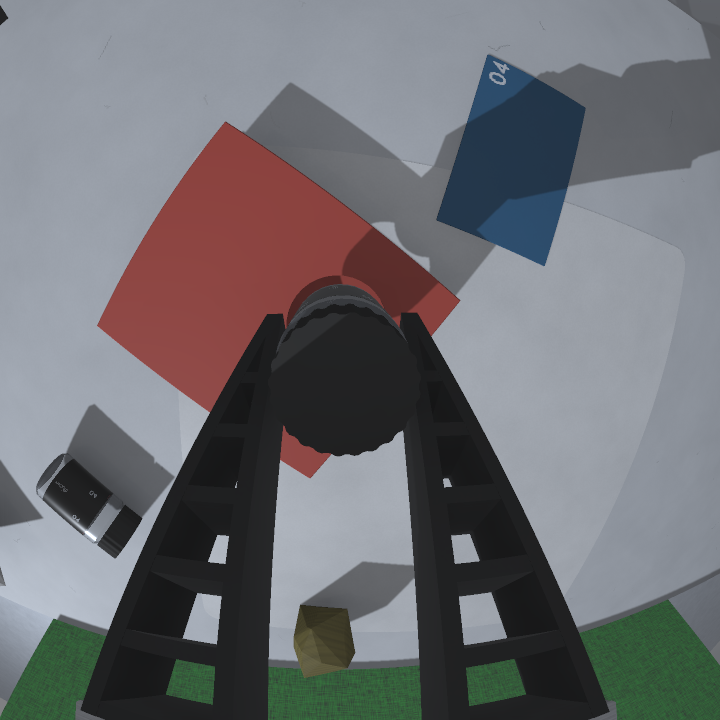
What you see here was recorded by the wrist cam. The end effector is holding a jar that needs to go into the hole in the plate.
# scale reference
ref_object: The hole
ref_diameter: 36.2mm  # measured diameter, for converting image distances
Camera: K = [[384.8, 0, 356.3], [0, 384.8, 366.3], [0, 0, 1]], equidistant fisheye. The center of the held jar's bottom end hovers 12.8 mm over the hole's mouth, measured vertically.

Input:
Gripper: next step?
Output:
It's lined up and straight, so slide it straight in.

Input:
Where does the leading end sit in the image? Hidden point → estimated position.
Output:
(340, 329)

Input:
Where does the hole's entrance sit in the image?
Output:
(337, 326)

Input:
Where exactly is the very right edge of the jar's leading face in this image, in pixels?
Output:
(380, 329)

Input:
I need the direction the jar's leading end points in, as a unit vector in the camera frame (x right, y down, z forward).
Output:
[-0.06, -0.29, 0.96]

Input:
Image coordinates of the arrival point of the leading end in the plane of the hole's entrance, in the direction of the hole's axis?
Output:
(339, 322)

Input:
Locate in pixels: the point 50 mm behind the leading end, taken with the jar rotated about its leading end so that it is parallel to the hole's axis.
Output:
(346, 379)
